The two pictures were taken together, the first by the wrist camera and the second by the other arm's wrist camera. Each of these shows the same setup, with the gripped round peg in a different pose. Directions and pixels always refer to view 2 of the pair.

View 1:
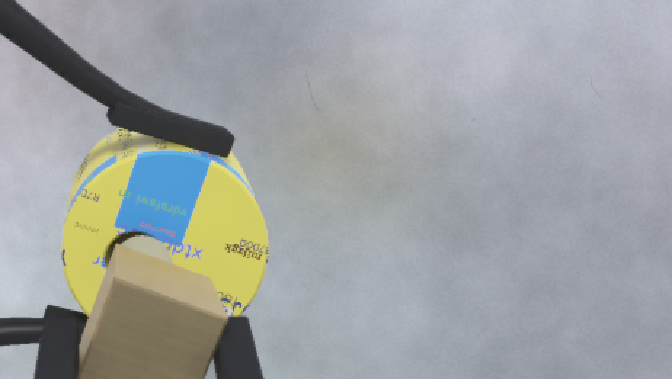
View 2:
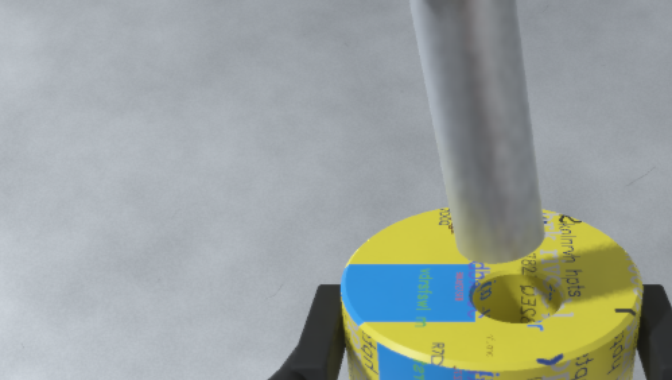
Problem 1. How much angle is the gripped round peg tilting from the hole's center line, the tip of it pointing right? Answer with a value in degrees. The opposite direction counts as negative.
8

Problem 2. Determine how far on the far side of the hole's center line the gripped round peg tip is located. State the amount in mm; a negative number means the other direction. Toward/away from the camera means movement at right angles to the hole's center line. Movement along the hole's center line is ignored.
0.7

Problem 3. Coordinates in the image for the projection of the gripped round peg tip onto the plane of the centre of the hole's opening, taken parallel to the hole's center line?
(499, 292)

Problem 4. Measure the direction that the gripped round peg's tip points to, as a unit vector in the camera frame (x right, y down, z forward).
[0.15, 0.78, 0.61]

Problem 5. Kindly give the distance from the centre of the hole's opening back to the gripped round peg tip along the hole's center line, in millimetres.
10.9 mm

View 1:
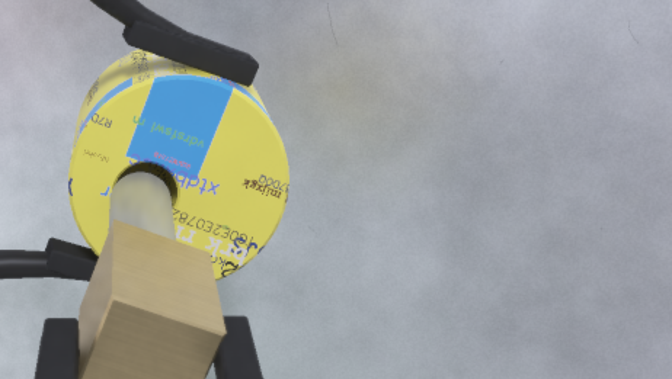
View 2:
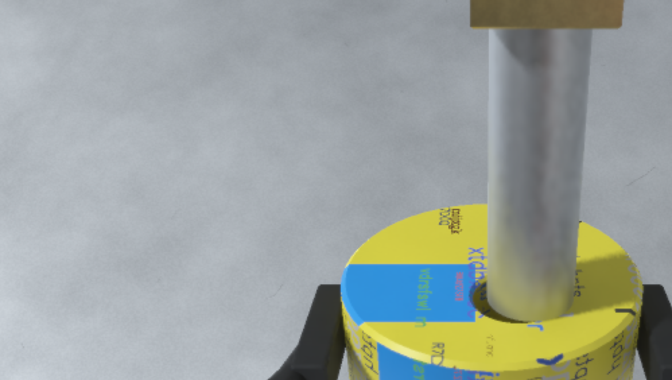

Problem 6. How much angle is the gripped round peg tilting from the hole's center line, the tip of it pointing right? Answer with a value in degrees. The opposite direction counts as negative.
0

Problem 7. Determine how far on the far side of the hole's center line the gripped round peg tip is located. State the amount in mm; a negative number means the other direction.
-0.5

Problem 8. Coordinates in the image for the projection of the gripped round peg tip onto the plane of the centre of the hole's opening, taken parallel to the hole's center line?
(530, 297)

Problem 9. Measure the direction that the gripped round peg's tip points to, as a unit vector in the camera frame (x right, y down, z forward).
[0.00, 0.82, 0.58]

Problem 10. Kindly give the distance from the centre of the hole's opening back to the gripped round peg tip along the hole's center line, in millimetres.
0.1 mm

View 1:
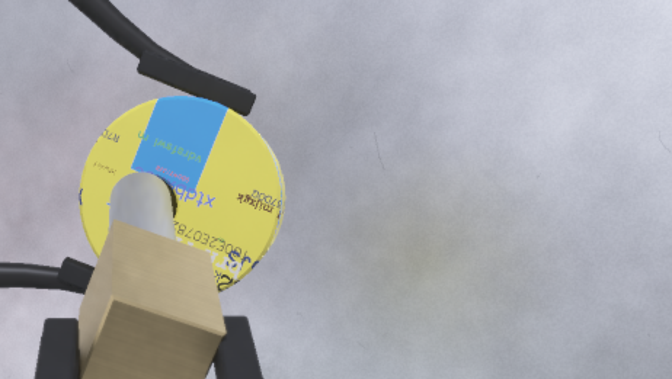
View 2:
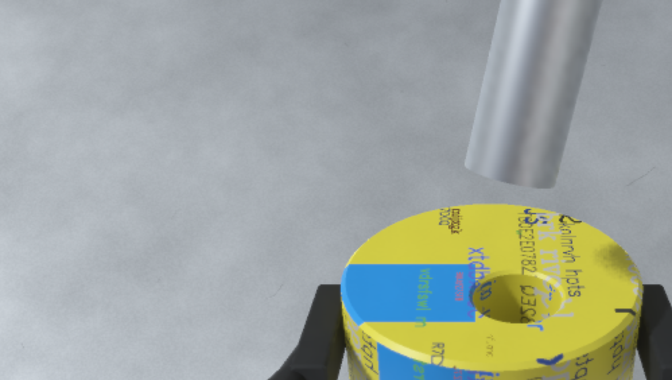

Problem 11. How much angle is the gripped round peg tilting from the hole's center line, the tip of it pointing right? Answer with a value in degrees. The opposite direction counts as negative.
-12

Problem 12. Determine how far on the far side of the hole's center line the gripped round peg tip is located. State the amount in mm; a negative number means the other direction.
1.0

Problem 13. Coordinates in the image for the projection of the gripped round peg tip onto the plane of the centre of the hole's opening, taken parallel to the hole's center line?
(507, 291)

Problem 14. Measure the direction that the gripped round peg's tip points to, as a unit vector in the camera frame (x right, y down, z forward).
[-0.22, 0.92, 0.32]

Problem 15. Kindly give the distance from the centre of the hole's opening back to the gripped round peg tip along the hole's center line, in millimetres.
22.4 mm
